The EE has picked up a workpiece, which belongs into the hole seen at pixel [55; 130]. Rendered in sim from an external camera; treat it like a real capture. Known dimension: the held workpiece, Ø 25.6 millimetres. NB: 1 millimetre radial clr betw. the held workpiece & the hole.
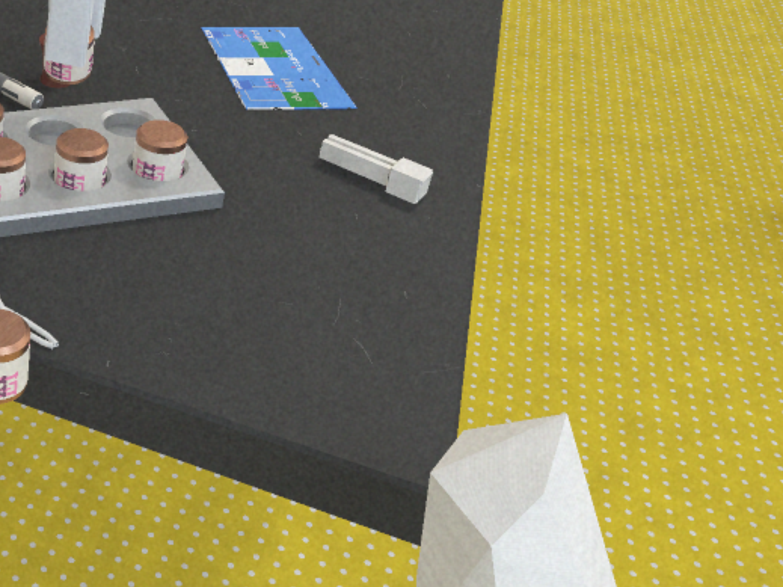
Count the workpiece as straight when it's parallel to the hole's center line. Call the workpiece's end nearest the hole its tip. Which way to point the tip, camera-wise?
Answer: Toward the camera.
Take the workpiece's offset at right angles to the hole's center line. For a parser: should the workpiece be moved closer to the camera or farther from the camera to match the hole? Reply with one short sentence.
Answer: It should be moved closer to the camera.
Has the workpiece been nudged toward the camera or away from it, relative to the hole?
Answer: Away from it
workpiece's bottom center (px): (67, 70)
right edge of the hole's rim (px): (80, 132)
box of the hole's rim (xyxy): [29, 116, 80, 143]
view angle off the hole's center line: 59.0°
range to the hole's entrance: 55.5 cm
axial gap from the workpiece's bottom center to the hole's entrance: 26.0 mm
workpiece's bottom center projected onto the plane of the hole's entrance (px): (64, 112)
